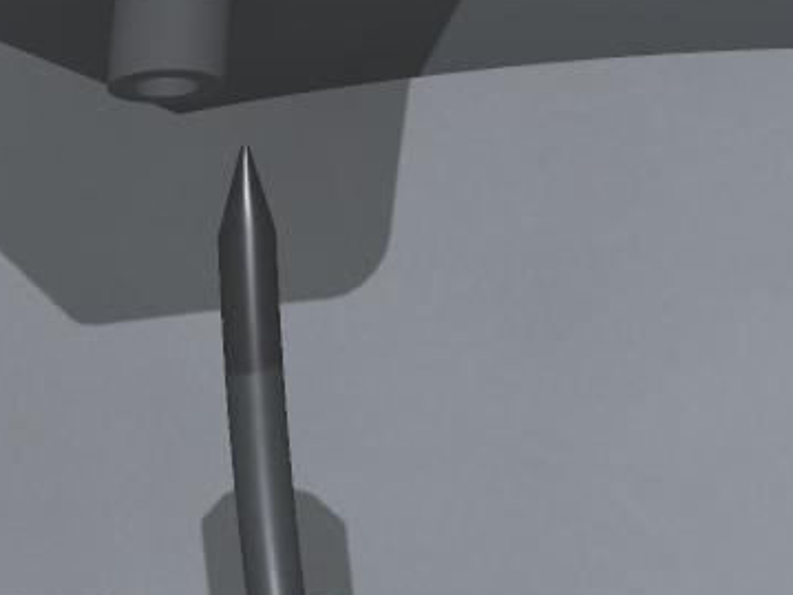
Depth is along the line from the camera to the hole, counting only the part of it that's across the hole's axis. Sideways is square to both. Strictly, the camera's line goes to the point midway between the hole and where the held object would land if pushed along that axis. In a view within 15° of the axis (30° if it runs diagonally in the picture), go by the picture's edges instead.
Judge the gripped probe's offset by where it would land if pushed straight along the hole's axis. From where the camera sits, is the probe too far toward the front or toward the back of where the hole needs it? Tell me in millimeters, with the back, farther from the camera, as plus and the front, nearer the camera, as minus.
+2 mm

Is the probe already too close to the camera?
No

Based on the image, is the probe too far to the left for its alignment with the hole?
No

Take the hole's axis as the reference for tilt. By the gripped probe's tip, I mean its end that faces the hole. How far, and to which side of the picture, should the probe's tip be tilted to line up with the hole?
2.6° to the right

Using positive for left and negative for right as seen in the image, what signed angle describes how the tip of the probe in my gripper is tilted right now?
2.6°

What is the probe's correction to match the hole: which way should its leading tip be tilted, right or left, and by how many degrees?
Right, 2.6 degrees
